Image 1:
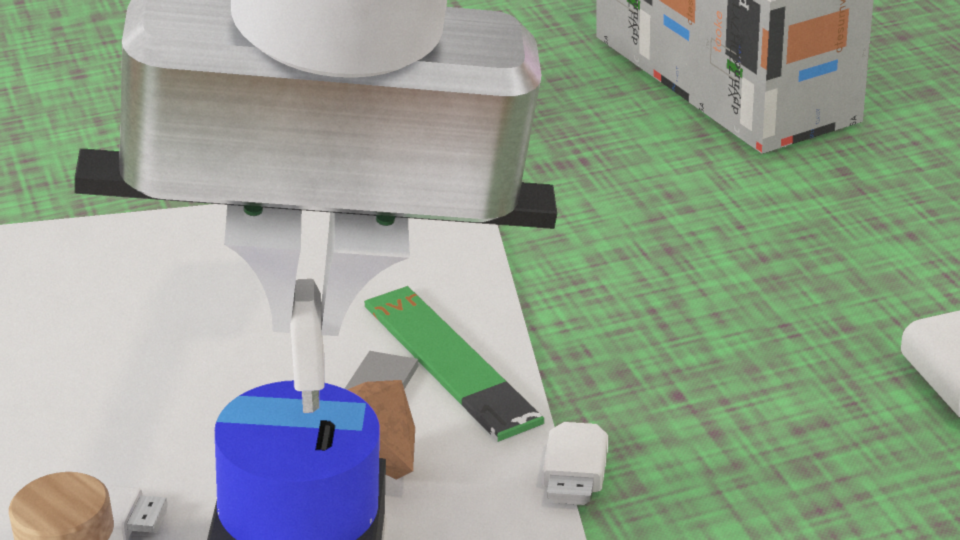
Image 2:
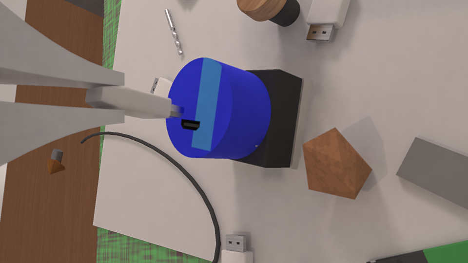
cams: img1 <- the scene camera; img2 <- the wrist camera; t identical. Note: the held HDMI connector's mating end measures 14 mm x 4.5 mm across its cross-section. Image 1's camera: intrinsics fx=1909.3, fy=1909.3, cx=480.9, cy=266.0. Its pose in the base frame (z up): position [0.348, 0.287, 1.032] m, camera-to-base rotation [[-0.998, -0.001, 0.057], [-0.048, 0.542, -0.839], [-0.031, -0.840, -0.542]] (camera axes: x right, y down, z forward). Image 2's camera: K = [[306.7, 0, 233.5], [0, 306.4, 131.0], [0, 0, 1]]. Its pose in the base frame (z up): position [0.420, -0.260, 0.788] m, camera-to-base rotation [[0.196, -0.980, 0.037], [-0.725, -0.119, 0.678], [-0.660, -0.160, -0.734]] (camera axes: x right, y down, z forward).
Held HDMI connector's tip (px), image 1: (311, 399)
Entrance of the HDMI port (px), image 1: (325, 435)
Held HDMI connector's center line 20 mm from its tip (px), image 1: (307, 340)
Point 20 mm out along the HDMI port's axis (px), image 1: (325, 379)
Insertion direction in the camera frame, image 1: [-0.05, 0.84, 0.54]
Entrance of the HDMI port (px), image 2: (189, 124)
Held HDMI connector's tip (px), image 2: (173, 113)
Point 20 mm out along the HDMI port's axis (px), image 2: (153, 120)
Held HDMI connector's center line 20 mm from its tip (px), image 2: (134, 104)
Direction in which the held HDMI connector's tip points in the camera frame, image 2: [0.63, 0.13, 0.76]
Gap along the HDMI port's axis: 11.4 mm
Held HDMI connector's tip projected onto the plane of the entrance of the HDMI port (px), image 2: (193, 116)
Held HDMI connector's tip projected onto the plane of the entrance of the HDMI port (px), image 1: (311, 430)
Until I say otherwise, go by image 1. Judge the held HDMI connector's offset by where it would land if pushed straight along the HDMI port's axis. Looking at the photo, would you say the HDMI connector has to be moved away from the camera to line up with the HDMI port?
No
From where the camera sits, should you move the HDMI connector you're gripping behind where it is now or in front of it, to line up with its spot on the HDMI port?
In front
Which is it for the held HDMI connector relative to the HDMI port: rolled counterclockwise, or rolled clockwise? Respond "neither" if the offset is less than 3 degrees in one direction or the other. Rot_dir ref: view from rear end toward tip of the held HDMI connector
Counterclockwise
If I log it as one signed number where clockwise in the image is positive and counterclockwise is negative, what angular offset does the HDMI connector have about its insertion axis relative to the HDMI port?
-6°
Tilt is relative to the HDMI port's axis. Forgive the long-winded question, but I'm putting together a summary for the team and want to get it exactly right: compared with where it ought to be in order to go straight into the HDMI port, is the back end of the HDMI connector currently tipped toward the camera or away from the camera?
Away
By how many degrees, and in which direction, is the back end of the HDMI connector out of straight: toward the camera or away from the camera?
3°, away from the camera
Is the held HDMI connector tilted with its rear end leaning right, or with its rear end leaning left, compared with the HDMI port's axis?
Left
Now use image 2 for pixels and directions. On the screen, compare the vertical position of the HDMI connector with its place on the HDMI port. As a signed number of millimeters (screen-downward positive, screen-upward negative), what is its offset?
-4.3 mm
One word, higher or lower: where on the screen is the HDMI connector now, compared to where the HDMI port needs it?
higher
